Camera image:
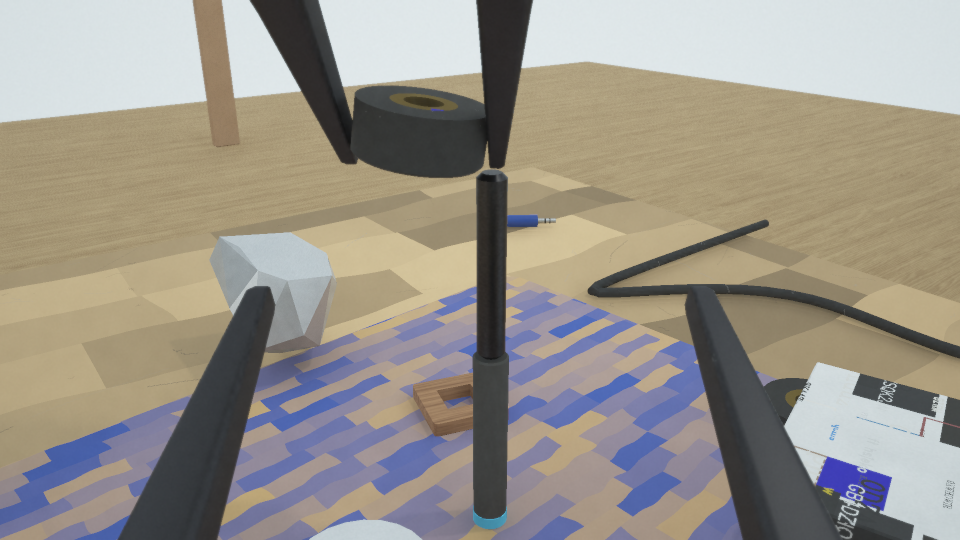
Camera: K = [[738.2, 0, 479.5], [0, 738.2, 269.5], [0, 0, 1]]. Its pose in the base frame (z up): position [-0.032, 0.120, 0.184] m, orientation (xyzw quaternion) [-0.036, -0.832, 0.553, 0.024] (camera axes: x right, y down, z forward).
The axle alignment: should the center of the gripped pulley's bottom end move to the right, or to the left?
right
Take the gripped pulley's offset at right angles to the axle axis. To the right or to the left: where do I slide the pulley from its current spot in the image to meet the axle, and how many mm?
To the right, 21 mm
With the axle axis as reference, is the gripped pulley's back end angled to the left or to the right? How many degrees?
right, 8 deg
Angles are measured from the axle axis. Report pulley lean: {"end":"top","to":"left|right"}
{"end":"top","to":"right"}
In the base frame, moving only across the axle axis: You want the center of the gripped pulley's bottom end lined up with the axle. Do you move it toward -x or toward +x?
-x
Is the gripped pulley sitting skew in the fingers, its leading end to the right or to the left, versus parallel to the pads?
left
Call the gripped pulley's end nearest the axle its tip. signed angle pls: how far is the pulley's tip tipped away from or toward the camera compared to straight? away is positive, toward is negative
+2°
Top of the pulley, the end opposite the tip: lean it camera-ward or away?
Away
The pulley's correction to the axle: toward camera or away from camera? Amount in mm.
Away from camera, 2 mm.
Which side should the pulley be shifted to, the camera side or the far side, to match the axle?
The far side, 2 mm.
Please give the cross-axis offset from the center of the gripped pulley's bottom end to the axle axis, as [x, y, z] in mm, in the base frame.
[-21.5, -0.8, 0.0]
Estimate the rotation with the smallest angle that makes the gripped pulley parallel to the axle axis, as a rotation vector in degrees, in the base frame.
[2, 8, 0]
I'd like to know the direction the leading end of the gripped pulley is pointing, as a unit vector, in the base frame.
[0.14, -0.04, -0.99]
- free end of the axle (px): [492, 172]
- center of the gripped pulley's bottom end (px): [417, 157]
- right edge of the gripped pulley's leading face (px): [483, 165]
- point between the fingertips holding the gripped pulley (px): [423, 158]
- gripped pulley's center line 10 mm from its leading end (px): [421, 122]
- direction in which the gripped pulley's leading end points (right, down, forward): [-0.15, 0.90, 0.41]
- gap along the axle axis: 5 mm
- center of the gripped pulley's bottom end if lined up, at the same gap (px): [492, 154]
